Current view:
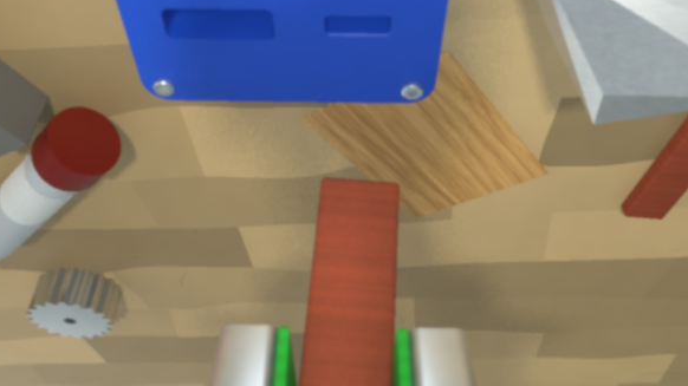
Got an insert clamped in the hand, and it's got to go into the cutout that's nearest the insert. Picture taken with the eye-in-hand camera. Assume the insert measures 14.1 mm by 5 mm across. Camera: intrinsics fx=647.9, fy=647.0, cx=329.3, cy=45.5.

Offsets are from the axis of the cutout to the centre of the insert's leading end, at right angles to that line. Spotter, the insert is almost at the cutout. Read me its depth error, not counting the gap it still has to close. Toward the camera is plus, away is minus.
-5.1 mm
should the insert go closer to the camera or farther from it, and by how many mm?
closer to the camera, 5.1 mm
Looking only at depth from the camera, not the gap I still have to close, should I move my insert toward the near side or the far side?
Toward the near side.
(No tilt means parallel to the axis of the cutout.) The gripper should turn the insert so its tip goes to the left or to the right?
So the tip goes to the left.
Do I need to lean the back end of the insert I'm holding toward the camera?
Yes.
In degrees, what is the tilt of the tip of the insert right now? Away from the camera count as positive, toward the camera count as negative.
-9.8°
